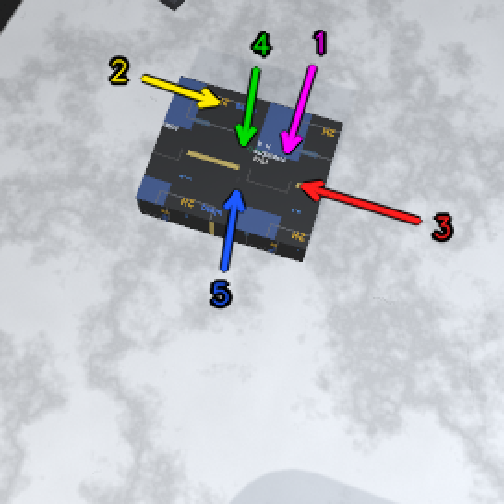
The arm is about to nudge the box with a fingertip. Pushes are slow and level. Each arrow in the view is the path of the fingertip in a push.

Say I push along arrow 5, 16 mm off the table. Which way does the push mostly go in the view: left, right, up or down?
up

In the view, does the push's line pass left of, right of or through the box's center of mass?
Through it

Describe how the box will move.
It slides along with almost no turn.
